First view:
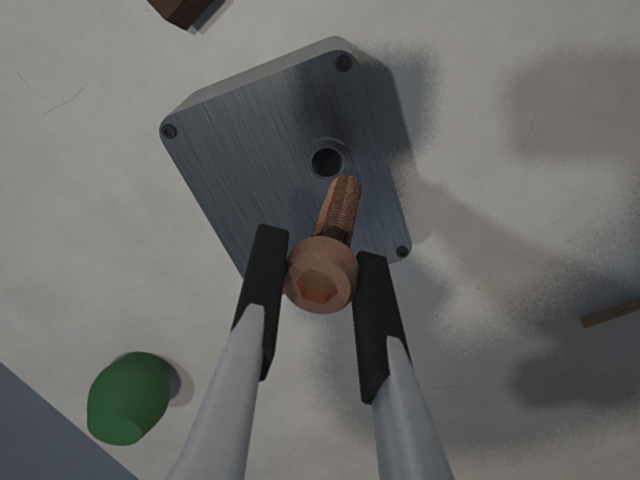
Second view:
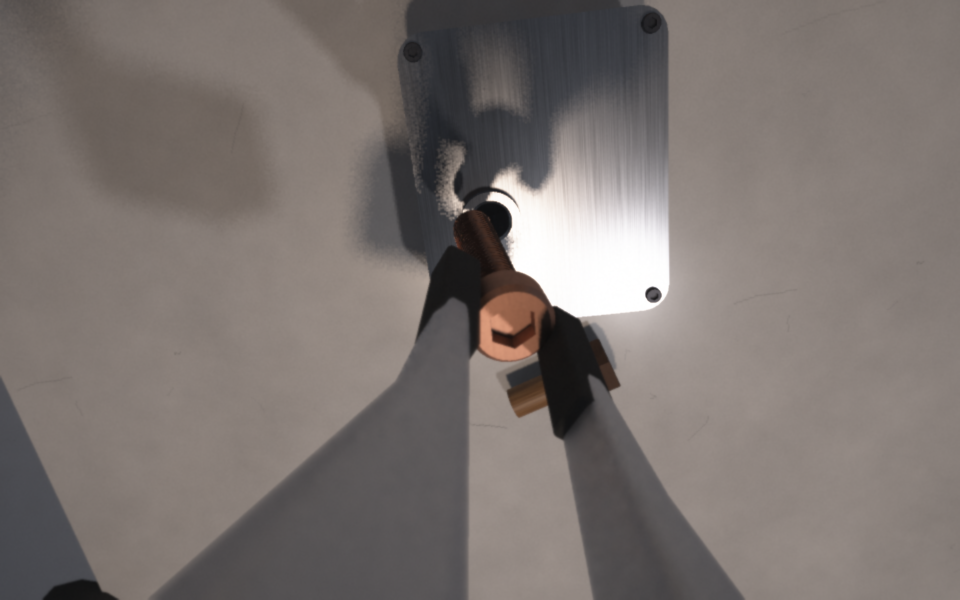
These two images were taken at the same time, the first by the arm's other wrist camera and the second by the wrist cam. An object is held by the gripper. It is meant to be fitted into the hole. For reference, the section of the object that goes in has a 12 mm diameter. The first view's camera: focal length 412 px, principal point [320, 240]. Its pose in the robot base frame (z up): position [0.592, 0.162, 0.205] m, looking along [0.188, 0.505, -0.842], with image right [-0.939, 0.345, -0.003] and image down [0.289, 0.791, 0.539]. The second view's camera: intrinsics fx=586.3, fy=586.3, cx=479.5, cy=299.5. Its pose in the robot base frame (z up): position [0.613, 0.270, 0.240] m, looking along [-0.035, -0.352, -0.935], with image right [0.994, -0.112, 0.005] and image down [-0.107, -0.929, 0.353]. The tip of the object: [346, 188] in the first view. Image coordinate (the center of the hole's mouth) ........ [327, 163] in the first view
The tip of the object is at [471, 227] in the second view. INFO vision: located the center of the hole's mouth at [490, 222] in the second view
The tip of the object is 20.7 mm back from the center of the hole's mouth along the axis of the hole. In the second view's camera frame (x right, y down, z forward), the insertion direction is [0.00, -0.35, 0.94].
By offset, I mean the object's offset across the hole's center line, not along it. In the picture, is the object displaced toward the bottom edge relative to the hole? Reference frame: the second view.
No

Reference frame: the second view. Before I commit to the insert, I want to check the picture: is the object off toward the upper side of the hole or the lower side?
It's off toward the upper side in the picture.

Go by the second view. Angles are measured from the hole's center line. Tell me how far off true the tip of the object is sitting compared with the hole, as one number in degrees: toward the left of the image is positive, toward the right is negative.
8.3°

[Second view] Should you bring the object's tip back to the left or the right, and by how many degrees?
The right, 8.3°

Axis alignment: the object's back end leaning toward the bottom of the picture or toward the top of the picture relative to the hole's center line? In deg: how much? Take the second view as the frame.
down, 5.5°

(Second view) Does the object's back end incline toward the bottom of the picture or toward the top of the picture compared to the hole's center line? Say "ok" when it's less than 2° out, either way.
down

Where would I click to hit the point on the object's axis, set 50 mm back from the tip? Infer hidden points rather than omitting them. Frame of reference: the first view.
[325, 258]

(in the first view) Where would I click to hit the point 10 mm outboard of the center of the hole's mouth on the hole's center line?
[327, 173]

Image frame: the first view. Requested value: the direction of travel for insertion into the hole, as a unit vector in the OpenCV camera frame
[0.00, -0.54, 0.84]

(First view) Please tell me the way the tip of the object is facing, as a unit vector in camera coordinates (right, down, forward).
[0.17, -0.48, 0.86]

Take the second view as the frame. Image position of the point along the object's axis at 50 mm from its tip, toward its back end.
[501, 299]

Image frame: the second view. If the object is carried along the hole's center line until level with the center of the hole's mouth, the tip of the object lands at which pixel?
[472, 213]

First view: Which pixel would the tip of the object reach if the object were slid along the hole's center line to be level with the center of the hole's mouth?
[343, 167]
